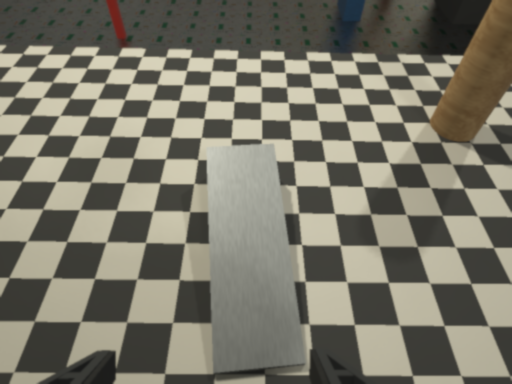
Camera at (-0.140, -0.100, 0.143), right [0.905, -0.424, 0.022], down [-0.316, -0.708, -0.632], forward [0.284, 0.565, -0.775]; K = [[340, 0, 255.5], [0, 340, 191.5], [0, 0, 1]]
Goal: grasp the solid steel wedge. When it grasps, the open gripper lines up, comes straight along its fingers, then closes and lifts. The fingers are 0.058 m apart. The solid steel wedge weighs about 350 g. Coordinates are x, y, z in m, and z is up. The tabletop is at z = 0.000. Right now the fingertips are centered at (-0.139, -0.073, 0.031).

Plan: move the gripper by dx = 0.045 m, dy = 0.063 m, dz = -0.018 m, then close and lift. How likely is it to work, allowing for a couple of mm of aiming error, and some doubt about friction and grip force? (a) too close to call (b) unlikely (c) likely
c
